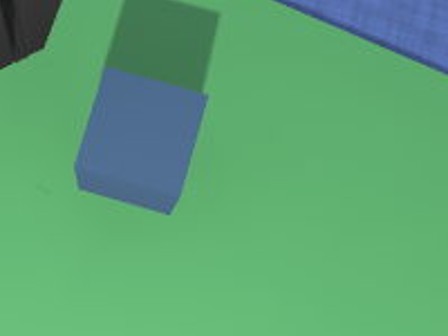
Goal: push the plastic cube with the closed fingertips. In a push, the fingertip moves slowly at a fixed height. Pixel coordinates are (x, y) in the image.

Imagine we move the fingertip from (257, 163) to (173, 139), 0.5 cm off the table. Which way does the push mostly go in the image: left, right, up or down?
left

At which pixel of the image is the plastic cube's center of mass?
(139, 145)

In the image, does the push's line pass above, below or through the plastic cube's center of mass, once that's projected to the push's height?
Above it

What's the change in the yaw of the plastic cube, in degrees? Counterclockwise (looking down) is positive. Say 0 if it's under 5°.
25
